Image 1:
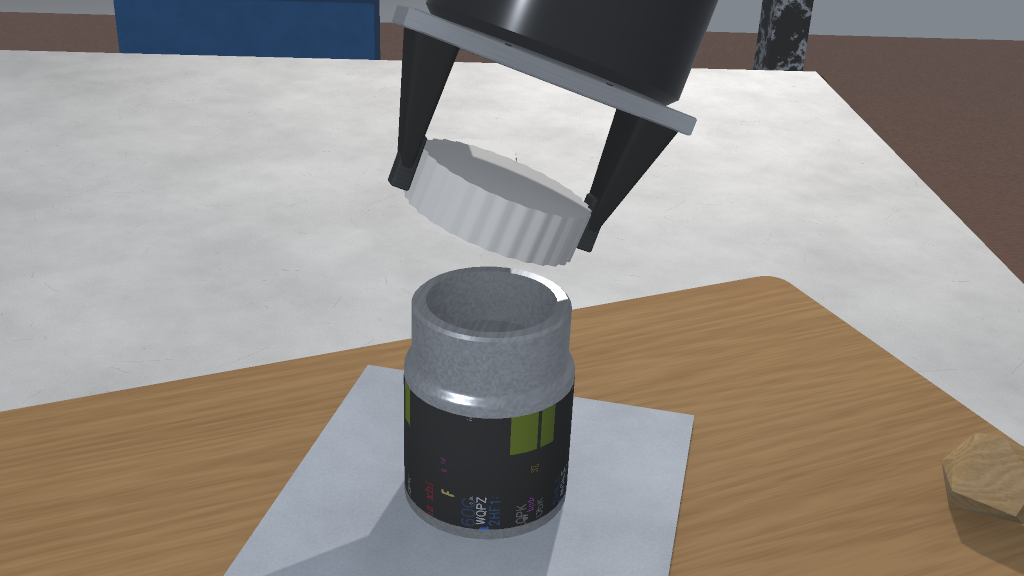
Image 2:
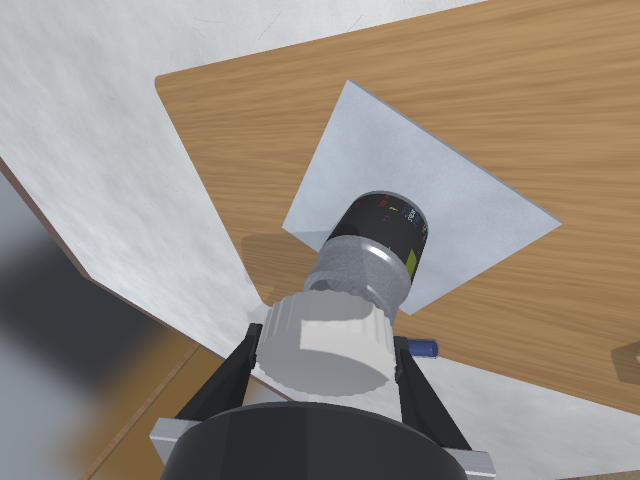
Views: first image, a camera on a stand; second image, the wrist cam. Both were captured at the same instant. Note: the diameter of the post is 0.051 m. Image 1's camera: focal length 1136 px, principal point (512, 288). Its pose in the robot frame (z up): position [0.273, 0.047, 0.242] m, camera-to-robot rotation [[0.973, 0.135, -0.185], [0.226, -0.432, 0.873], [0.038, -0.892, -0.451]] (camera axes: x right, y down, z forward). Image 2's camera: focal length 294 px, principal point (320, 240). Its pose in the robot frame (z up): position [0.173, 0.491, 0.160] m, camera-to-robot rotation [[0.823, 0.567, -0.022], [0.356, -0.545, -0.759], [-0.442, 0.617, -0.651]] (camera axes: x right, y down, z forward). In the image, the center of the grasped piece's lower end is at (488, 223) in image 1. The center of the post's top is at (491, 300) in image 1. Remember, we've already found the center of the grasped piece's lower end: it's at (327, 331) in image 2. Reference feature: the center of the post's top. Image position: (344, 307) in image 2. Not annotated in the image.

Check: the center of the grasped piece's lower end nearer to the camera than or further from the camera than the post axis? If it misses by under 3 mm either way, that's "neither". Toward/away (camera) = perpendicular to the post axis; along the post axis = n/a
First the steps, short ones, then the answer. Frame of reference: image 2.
Image 2: leading end at (327, 331), post at (344, 307)
Image 1: leading end at (488, 223), post at (491, 300)
Let g be the gap along the axis, d the offset away from image 2's camera, and s the offset to the right in image 2
s ≈ -2.2 mm
In image 2 it looks 12.8 mm out along the axis: 0.85 g + 0.53 d = 12.8
In image 1 it looks 24.1 mm out along the axis: 0.89 g - 0.46 d - 0.01 s = 24.1
Solving: g = 21.6 mm, d = -10.5 mm
=> Nearer

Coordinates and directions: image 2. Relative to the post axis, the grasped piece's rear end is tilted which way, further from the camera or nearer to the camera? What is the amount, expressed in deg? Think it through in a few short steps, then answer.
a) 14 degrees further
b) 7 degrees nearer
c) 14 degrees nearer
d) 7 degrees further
Leading end at (327, 331)
10 mm back along its center line: (325, 352)
If it were straight, that would be at (317, 350)
The difference has a component of 1.3 px nearer to the camera
At about 0.97 px/mm, that's 1.3 / 0.97 = 1.3 mm
Its rear end leans asin(1.3 / 10) = 7° that way, so its leading end points further from the camera
=> b

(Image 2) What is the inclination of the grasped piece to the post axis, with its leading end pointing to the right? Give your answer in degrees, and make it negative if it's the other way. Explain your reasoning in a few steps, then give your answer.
Leading end at (327, 331)
10 mm back along its center line: (325, 352)
If it were straight, that would be at (317, 350)
The difference has a component of 8.2 px to the right
At about 2.38 px/mm, that's 8.2 / 2.38 = 3.4 mm
Its rear end leans asin(3.4 / 10) = 20° that way, so its leading end points to the left
=> -20

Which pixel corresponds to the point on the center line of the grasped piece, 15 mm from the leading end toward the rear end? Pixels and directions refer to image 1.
(506, 181)

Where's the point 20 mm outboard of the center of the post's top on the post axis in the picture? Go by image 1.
(493, 242)

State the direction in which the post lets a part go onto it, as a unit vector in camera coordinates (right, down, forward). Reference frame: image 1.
[-0.04, 0.89, 0.45]

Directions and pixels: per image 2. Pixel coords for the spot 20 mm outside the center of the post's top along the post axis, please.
(328, 339)

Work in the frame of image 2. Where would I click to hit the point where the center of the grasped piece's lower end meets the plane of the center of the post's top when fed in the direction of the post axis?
(345, 295)

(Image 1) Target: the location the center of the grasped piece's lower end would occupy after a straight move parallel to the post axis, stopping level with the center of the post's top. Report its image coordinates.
(486, 284)

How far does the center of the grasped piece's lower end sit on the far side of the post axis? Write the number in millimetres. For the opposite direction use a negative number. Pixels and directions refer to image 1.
10.6

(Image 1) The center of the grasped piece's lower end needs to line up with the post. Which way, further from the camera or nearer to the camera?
Nearer
